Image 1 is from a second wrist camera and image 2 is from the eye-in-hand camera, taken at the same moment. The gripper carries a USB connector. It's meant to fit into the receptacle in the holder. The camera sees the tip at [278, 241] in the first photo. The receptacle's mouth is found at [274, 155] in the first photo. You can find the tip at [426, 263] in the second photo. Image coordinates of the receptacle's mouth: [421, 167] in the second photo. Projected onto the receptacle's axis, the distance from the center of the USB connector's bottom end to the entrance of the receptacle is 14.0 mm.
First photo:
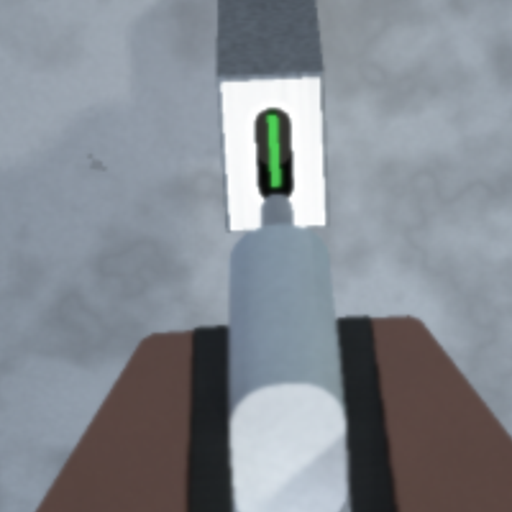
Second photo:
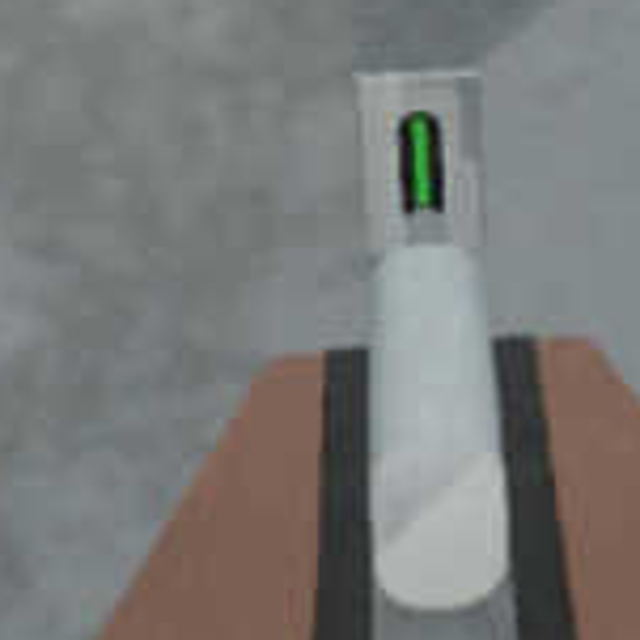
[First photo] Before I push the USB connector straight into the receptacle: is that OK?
Yes. It's lined up and straight, so push it straight in.
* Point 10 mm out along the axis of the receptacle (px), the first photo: [277, 213]
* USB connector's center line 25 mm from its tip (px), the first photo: [288, 434]
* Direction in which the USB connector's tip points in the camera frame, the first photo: [-0.15, -0.41, 0.90]
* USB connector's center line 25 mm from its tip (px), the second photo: [438, 493]
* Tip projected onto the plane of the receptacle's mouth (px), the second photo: [421, 165]
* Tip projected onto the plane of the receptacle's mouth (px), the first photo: [274, 157]
